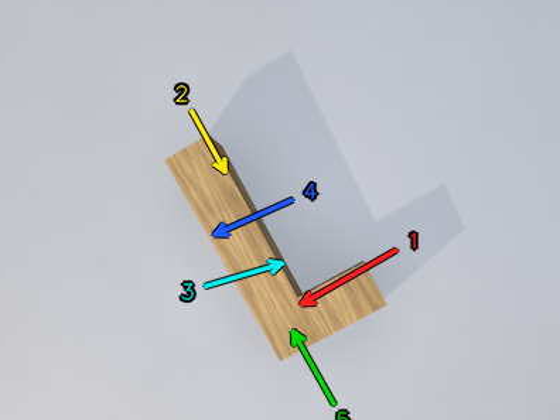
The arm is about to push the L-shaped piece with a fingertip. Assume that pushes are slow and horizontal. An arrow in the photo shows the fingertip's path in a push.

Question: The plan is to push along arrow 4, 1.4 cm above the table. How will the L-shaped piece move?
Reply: It slides, and turns counterclockwise by about 35° (seen from above).

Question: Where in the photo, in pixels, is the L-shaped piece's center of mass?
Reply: [275, 265]

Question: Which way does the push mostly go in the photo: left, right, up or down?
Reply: left
